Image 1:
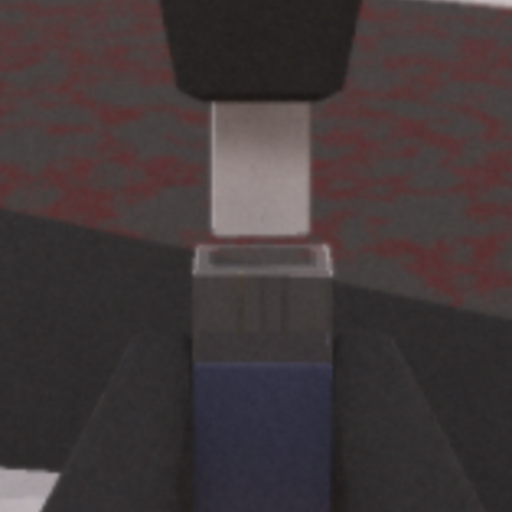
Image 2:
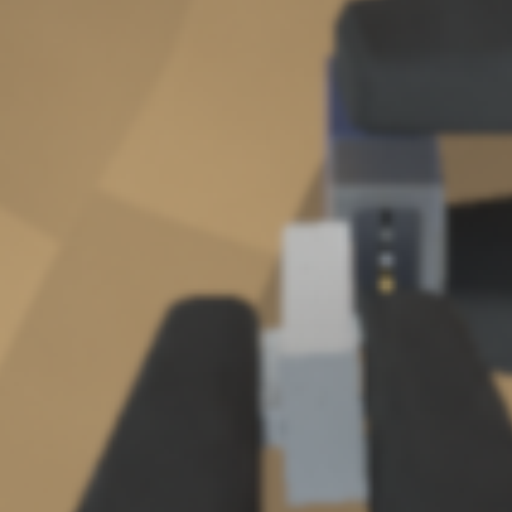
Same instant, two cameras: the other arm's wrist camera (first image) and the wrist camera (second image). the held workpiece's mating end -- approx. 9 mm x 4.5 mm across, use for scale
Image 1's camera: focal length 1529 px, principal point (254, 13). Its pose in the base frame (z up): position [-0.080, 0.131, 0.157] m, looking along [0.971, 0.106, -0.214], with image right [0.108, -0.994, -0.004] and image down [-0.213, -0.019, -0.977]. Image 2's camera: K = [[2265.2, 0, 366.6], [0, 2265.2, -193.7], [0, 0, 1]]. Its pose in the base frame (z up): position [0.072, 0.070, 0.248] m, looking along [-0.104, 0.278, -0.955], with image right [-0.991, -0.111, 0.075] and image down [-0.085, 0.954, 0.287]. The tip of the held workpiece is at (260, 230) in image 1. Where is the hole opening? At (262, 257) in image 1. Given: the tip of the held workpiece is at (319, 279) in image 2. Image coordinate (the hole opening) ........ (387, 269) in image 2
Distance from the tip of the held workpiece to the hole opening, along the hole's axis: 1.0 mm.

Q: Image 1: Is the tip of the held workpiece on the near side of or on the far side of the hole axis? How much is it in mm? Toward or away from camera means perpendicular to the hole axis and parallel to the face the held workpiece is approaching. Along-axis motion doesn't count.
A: far side, 4.8 mm

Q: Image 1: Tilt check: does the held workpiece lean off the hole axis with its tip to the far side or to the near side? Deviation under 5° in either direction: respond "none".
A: none

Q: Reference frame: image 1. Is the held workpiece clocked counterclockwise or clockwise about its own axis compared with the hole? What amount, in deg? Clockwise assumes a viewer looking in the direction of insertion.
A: counterclockwise, 4°
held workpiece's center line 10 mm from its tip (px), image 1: (260, 127)
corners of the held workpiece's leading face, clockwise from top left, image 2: (282, 223), (347, 219), (355, 334), (291, 339)
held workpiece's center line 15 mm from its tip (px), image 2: (321, 394)
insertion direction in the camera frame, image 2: [-0.03, -0.28, 0.96]
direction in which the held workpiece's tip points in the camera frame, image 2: [-0.03, -0.28, 0.96]
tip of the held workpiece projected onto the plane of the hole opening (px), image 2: (319, 272)
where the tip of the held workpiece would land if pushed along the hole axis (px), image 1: (260, 240)

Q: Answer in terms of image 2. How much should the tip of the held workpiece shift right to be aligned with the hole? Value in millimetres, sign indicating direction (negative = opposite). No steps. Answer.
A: 4.8

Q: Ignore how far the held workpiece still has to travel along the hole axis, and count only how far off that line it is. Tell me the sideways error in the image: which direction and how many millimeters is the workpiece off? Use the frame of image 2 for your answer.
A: Left, 4.8 mm
